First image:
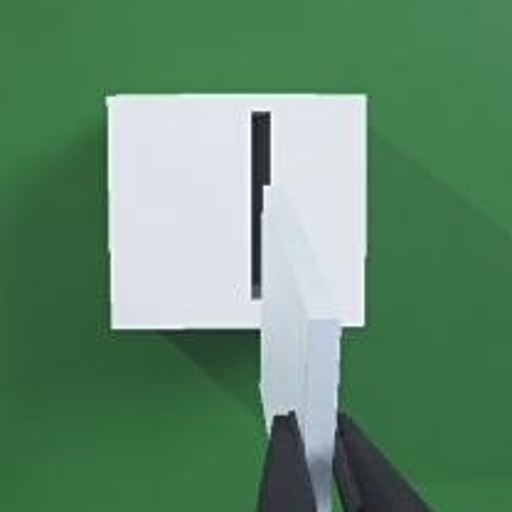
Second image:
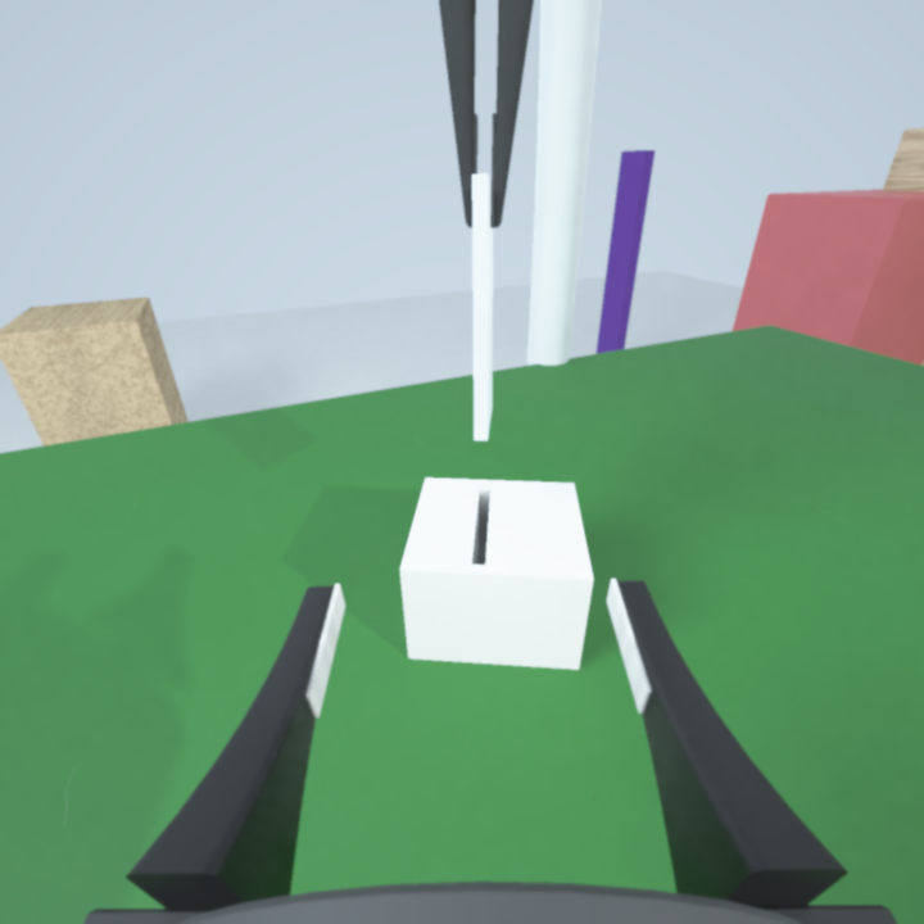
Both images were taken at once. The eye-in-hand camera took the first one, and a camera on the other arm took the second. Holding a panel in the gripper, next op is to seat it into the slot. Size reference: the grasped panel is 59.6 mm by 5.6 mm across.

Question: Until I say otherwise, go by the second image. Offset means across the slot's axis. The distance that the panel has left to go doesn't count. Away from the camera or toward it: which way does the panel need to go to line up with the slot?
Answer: toward

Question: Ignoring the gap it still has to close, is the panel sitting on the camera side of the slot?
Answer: No

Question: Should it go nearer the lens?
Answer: Yes

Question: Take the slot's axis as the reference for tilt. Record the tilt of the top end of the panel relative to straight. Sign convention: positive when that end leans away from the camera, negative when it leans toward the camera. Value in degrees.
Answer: 11°

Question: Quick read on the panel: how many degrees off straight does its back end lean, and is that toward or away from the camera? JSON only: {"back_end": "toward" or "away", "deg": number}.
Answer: {"back_end": "away", "deg": 11}
